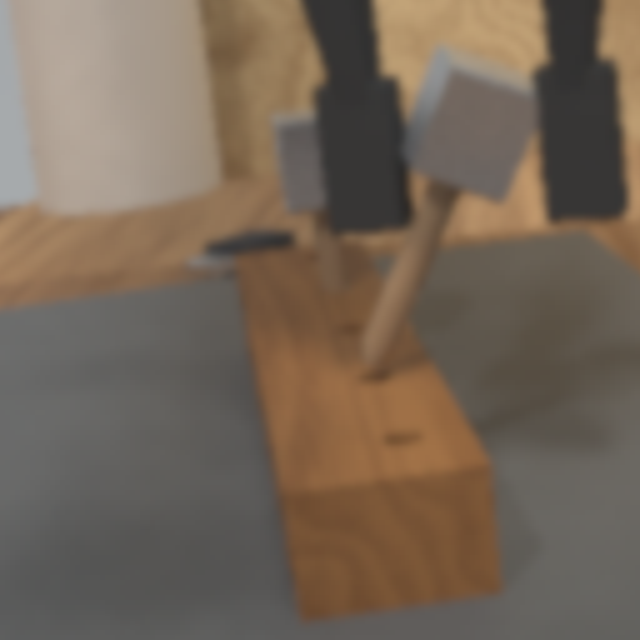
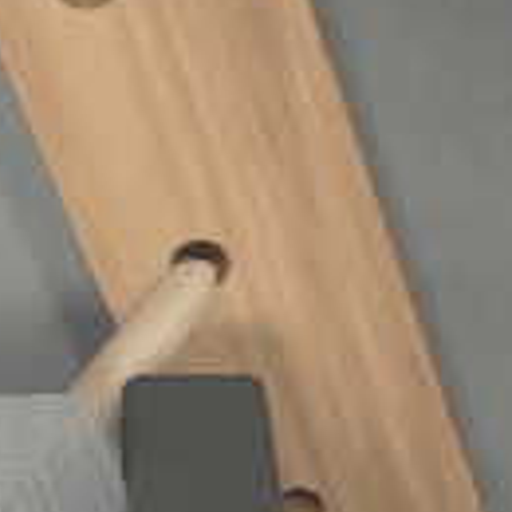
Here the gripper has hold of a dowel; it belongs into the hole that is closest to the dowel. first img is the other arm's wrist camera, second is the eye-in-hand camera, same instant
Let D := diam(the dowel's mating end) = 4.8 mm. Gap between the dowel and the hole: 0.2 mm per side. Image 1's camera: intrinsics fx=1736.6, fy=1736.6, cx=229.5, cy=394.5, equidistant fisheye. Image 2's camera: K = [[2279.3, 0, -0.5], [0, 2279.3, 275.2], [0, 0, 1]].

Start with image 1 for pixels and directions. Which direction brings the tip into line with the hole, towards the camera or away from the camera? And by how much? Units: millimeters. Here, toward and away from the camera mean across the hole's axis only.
away, 0.7 mm

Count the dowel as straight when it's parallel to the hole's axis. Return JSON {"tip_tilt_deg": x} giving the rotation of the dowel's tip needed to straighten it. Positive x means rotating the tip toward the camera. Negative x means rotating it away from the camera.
{"tip_tilt_deg": 6}

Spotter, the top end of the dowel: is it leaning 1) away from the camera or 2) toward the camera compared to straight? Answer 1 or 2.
2

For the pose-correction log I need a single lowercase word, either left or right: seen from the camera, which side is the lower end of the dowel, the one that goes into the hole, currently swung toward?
left
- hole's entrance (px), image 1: [374, 377]
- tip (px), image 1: [372, 363]
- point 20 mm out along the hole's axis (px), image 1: [358, 237]
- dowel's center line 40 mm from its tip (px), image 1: [480, 99]
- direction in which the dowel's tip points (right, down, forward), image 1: [-0.33, 0.86, 0.38]
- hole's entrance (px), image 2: [199, 265]
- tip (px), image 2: [201, 272]
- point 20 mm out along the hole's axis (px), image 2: [218, 404]
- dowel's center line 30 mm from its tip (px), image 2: [38, 476]
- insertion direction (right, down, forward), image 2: [0.00, -0.54, 0.84]
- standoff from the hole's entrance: 2.3 mm
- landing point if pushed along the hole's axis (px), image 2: [199, 258]
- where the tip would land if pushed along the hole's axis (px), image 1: [373, 379]

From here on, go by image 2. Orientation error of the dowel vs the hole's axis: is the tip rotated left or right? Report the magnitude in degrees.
right, 28°

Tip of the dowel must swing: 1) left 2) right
1
